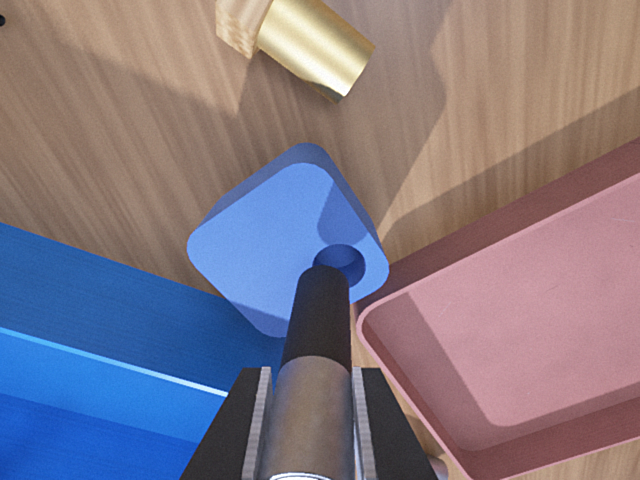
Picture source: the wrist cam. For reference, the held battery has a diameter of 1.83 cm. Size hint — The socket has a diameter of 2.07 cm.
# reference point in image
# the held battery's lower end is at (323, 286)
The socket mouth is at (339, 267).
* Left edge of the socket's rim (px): (311, 269)
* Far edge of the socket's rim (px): (340, 290)
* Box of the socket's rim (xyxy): [311, 243, 366, 290]
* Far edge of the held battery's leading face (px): (324, 307)
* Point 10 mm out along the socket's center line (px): (340, 282)
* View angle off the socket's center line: 32 deg
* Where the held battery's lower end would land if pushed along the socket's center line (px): (322, 269)
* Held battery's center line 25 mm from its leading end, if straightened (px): (324, 337)
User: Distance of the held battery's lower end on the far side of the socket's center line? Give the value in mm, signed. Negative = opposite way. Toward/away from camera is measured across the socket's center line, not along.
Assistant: 0.4
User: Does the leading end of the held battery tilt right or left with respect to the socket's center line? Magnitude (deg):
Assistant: 4 deg right
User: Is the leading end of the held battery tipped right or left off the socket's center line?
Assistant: Right
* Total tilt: 4 deg
